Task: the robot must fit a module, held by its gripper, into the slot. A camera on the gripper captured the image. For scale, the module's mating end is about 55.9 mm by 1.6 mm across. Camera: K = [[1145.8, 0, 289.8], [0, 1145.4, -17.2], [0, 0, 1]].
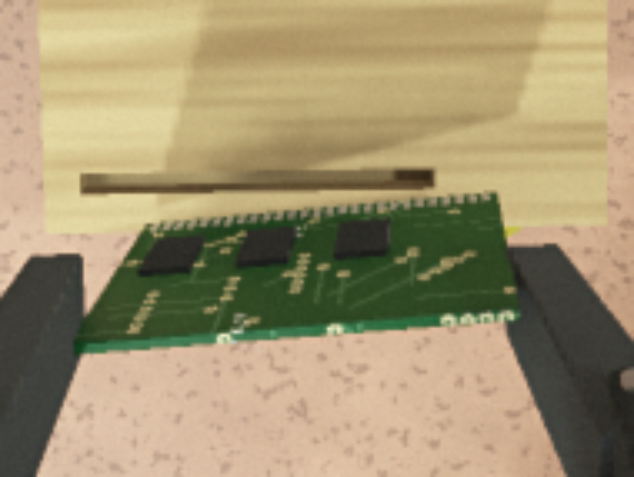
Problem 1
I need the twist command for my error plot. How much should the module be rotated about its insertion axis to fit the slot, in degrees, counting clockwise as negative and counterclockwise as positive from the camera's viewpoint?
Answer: -7°

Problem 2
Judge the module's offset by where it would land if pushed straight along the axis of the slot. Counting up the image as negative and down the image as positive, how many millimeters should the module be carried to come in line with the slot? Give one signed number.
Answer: -3.5 mm

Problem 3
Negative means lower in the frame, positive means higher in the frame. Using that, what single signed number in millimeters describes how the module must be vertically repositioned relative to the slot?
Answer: +3.5 mm

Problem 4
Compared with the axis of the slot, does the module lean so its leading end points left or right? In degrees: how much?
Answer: 6° right

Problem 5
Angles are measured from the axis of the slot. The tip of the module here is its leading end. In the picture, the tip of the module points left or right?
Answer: right

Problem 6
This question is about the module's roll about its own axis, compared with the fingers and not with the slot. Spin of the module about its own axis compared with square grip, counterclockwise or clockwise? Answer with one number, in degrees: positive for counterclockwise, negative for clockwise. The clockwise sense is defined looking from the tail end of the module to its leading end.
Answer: 7

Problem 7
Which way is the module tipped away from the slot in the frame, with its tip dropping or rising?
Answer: rising

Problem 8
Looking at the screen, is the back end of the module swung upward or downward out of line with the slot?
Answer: downward

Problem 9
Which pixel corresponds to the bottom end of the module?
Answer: (318, 212)

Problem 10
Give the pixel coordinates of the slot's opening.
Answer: (257, 181)

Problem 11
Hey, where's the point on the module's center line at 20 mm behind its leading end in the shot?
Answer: (306, 262)

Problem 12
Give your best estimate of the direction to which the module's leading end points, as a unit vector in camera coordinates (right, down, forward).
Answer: [0.11, -0.16, 0.98]

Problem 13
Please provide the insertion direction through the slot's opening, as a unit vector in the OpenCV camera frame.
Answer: [0.01, -0.07, 1.00]

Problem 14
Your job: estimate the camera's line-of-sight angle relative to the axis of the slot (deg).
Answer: 14

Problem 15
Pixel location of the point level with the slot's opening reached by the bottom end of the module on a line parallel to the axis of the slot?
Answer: (318, 202)
